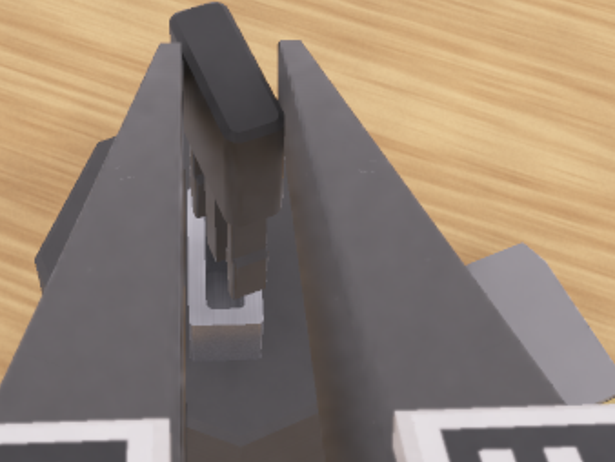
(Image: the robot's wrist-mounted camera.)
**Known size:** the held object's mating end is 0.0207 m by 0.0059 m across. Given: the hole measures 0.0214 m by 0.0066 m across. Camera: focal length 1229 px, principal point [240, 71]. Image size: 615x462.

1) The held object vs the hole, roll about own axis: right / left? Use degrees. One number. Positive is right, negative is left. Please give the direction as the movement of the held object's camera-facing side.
20
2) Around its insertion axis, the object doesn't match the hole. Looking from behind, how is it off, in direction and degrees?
Counter-clockwise by 20°
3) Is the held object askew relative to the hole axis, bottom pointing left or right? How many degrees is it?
right, 1°
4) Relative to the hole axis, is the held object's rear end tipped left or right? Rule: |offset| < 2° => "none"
none
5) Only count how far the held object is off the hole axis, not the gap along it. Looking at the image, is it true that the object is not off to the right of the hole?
No
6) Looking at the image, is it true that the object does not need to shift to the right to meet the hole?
Yes
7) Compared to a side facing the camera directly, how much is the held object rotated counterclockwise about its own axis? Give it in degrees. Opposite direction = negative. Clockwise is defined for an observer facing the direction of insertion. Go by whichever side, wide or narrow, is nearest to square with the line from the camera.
21
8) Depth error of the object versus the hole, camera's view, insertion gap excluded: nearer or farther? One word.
nearer
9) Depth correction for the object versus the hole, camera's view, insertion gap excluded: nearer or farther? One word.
farther
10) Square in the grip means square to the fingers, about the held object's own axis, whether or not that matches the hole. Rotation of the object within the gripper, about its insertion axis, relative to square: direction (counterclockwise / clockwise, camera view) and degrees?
counterclockwise, 20°
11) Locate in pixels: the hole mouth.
[224, 253]
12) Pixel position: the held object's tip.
[228, 248]
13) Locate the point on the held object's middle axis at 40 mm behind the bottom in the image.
[226, 100]
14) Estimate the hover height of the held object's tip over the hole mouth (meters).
0.009 m
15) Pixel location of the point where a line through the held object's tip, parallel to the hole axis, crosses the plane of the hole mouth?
[227, 275]
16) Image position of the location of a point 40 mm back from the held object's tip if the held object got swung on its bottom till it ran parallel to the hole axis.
[230, 103]
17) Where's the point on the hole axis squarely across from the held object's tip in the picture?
[224, 225]
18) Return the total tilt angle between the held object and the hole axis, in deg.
1°
